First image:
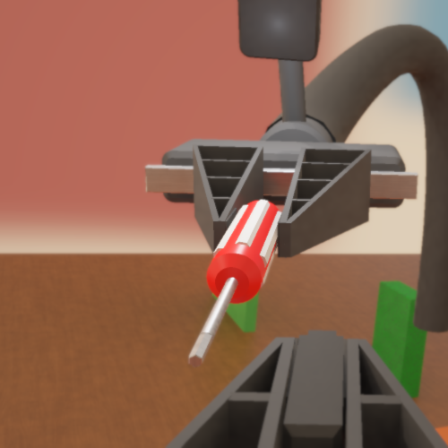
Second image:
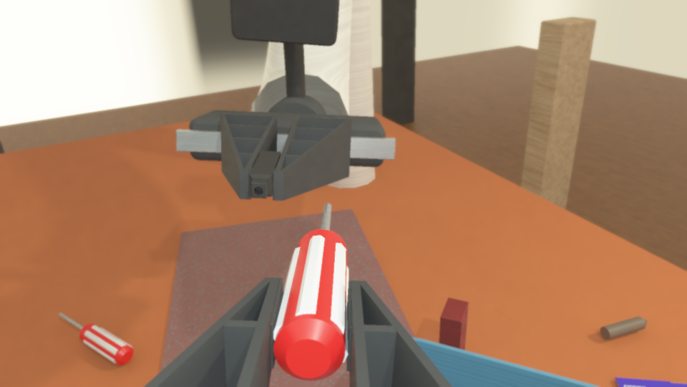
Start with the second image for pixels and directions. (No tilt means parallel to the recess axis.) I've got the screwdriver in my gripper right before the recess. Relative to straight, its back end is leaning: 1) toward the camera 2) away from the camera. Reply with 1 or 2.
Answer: 1

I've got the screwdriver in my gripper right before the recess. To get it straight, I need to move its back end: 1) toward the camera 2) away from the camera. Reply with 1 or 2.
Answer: 2

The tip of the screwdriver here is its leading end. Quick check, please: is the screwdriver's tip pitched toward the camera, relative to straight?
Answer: No

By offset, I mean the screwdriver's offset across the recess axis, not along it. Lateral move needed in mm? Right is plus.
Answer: -27.8 mm

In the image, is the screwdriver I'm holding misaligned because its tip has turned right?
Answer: Yes

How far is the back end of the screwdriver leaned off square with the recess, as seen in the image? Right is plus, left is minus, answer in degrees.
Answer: -2°
